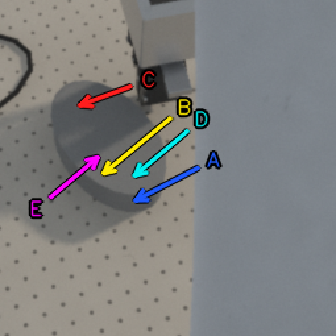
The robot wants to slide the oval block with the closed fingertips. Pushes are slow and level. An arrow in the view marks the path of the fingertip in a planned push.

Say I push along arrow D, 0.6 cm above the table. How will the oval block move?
It slides, and turns clockwise by about 30° (seen from above).
